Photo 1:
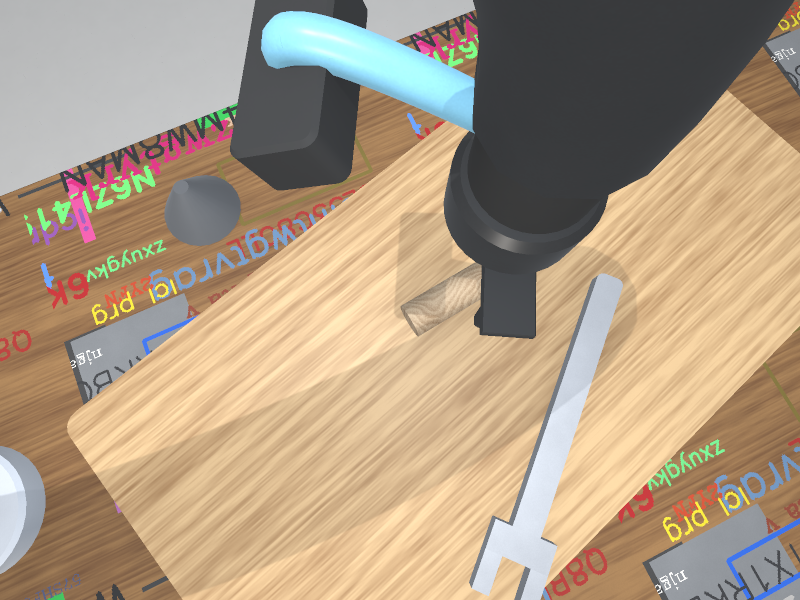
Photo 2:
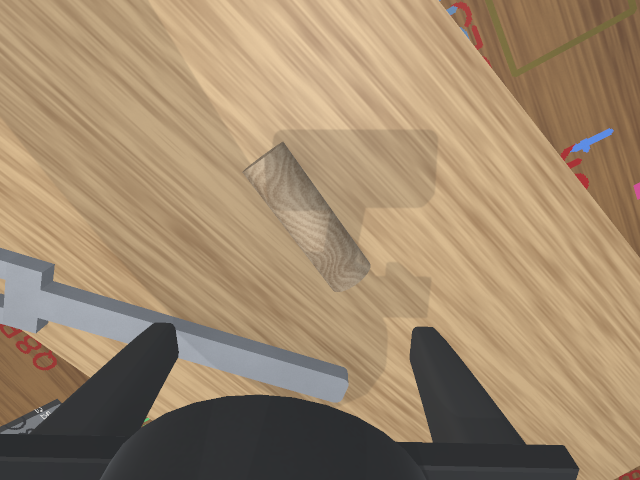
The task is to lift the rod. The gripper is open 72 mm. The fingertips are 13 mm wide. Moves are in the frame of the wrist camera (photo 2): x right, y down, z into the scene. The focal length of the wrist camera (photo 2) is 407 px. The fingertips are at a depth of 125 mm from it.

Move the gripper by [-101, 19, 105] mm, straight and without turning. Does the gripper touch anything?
No

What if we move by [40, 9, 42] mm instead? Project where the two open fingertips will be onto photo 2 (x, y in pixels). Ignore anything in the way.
[309, 336] and [484, 338]

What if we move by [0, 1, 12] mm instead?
[189, 335] and [402, 338]
